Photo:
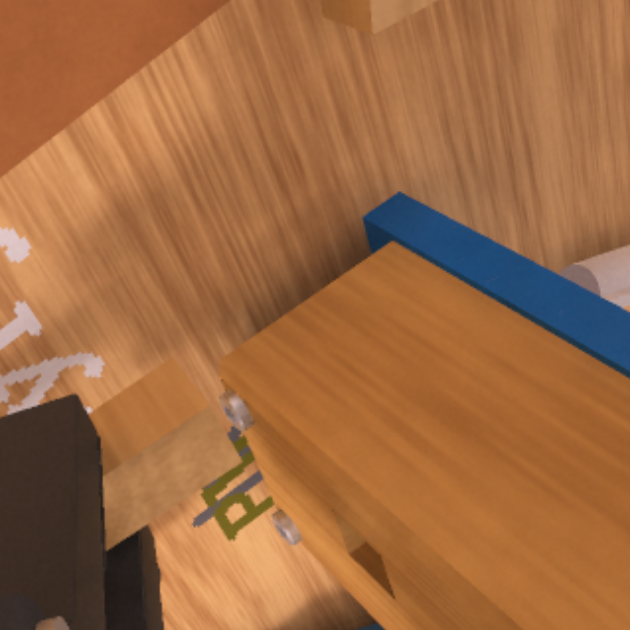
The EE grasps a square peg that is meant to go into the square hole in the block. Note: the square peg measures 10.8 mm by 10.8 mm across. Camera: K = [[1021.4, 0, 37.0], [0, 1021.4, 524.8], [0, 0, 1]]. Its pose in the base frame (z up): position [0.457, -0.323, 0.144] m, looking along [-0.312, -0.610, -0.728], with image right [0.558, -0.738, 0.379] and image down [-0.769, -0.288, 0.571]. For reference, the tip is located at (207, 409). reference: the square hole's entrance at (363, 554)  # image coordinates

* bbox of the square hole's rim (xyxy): [331, 508, 396, 600]
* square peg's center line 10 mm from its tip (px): (138, 455)
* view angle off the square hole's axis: 77°
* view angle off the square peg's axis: 87°
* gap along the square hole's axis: 10.1 mm
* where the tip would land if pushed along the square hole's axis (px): (276, 361)
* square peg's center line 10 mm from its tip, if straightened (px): (139, 455)
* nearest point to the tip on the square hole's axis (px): (304, 595)

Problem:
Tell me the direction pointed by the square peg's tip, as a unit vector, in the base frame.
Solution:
[0.93, -0.36, 0.10]

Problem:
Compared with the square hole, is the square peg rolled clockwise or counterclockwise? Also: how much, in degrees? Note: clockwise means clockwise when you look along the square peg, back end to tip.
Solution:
0°

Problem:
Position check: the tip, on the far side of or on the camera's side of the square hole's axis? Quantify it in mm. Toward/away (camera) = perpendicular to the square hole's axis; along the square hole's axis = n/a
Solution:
camera's side, 22.6 mm

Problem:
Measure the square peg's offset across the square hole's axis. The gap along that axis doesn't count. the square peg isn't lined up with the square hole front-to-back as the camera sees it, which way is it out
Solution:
forward, toward the camera

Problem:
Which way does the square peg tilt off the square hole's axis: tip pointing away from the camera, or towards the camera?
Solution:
towards

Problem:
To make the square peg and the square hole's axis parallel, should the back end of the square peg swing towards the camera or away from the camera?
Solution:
towards

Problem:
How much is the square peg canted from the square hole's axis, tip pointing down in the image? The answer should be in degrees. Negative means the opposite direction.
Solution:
+2

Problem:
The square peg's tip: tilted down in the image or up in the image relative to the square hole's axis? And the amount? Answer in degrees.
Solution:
down, 2°

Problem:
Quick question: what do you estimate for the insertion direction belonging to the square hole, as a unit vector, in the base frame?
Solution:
[0.90, -0.43, 0.00]

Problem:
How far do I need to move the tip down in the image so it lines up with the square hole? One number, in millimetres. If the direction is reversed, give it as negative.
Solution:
+27.0

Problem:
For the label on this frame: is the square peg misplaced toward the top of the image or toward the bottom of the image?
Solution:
Top

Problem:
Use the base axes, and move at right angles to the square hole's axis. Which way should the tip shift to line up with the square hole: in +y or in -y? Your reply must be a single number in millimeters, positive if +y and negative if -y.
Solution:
-31.2

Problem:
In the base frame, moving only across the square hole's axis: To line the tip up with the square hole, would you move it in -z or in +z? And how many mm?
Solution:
+z, 5.8 mm

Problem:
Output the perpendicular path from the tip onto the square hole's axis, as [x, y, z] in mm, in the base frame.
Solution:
[-15.1, -31.2, 5.8]
